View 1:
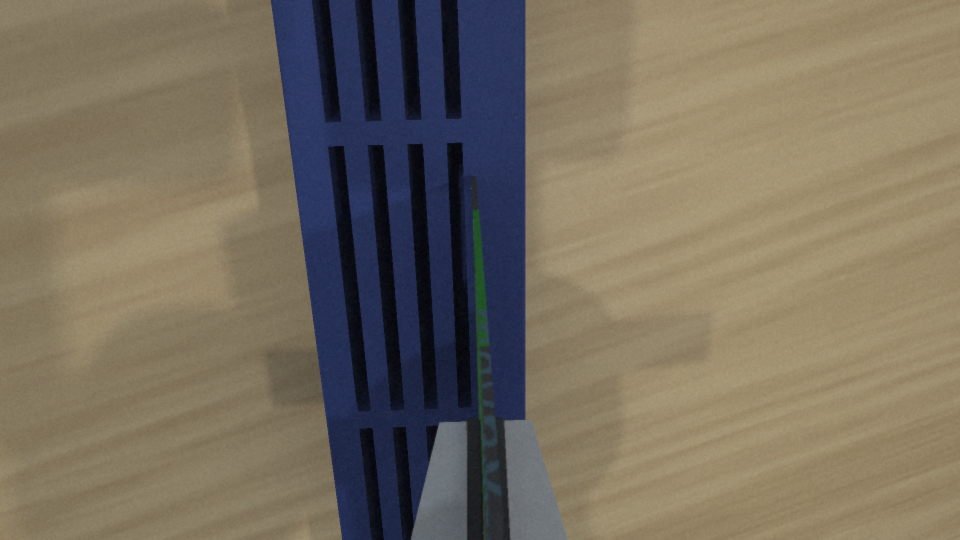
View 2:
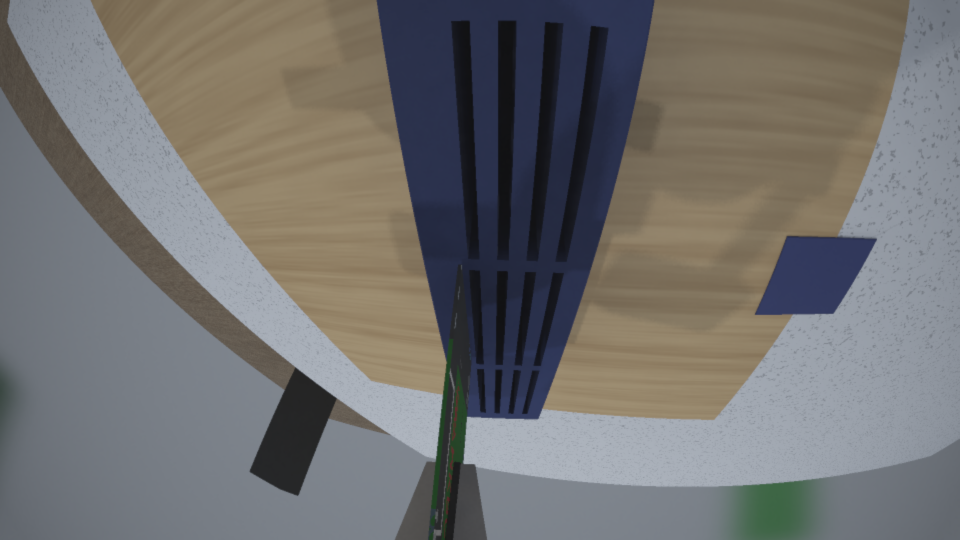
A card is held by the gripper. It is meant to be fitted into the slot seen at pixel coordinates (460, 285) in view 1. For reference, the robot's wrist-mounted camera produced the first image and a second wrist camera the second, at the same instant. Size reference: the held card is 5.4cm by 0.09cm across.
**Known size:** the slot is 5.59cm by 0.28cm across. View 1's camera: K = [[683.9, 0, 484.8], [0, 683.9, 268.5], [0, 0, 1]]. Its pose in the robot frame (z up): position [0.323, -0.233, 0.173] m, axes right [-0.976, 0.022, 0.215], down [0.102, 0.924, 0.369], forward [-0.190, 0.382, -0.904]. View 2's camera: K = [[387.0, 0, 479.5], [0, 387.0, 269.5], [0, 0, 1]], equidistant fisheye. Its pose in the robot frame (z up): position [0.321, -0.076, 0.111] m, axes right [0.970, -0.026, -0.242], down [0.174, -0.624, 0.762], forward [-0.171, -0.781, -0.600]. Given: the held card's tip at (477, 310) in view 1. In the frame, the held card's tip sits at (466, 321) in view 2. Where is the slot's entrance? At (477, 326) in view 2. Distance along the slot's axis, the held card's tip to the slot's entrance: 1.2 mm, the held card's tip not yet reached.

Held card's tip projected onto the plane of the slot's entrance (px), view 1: (477, 307)
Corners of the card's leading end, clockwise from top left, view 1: (471, 183), (476, 182), (483, 420), (478, 420)
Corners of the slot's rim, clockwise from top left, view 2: (468, 270), (480, 270), (483, 364), (476, 364)
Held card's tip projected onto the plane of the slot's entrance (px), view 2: (466, 318)
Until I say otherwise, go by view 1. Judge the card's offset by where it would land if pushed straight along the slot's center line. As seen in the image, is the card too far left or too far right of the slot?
Too far right
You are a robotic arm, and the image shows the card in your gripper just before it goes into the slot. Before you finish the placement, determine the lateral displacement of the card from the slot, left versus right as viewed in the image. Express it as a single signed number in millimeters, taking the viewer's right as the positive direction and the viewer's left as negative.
+3.3 mm
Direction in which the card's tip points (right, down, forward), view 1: [-0.03, -0.38, 0.92]
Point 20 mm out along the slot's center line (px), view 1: (459, 334)
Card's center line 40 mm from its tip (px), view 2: (453, 455)
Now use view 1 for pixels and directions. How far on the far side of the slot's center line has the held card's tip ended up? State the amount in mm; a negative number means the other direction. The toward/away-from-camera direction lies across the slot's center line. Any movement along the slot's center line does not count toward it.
4.8
